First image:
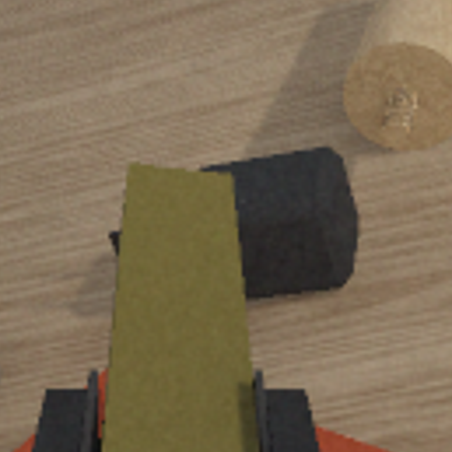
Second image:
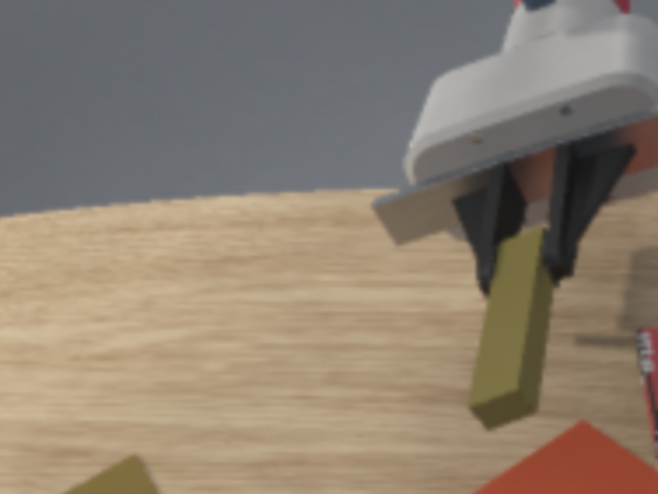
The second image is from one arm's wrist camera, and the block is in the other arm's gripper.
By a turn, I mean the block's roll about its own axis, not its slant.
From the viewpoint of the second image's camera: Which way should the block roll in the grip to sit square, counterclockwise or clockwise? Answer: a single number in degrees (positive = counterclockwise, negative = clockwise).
-7.1
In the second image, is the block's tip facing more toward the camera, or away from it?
Toward
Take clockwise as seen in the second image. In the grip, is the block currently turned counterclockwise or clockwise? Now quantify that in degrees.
Counterclockwise, 7.1 deg
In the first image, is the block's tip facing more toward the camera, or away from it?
Away
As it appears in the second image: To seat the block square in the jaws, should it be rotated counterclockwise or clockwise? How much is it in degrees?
Clockwise, 7.1 deg
